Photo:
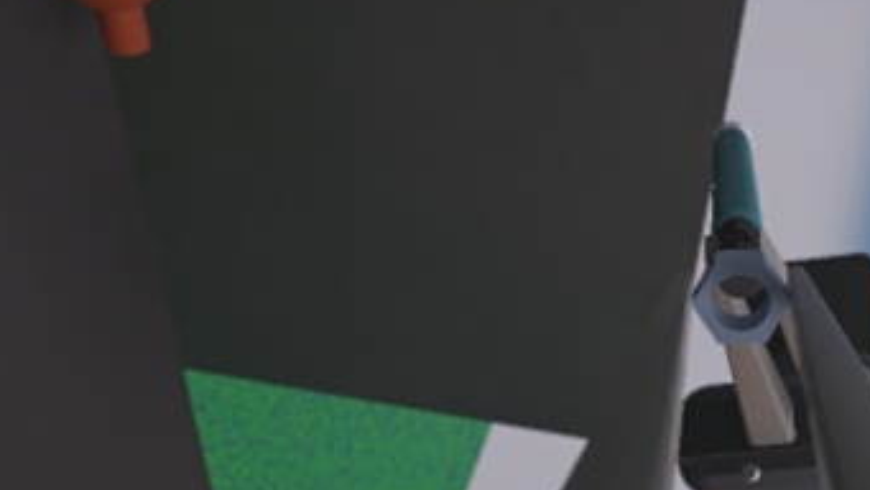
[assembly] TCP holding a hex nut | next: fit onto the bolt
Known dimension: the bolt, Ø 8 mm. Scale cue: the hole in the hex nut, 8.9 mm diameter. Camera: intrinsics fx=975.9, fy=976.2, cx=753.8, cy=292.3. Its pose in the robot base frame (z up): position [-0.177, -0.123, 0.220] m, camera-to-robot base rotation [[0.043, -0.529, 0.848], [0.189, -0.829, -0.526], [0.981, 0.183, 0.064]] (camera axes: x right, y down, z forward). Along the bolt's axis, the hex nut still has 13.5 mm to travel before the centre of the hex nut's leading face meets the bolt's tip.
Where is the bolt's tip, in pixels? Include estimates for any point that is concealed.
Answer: (739, 278)

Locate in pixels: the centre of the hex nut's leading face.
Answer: (740, 289)

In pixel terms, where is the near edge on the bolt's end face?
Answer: (738, 256)

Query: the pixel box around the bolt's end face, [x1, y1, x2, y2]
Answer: [717, 256, 762, 299]

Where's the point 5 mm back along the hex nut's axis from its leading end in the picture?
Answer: (740, 299)

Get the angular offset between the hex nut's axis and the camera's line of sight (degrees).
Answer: 19 deg

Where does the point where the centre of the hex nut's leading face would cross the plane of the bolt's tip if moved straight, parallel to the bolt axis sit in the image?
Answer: (739, 263)

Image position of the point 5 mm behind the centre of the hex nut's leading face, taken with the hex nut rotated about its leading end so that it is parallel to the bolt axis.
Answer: (741, 299)

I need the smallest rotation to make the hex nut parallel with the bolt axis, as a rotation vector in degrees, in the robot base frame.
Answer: [0, 0, 0]

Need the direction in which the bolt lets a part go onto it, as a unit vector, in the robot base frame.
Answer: [0.97, -0.23, -0.03]

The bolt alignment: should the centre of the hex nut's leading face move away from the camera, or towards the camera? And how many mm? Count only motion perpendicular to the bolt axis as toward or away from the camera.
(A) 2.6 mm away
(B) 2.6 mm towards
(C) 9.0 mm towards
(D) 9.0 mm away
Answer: A

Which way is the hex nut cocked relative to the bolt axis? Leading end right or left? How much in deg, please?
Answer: 0 deg

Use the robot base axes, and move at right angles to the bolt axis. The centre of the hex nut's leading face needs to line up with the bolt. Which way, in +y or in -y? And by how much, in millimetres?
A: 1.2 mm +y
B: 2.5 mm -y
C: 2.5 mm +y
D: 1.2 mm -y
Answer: B

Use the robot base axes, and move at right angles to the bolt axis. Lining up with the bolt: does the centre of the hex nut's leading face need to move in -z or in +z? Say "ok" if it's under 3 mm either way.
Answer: ok
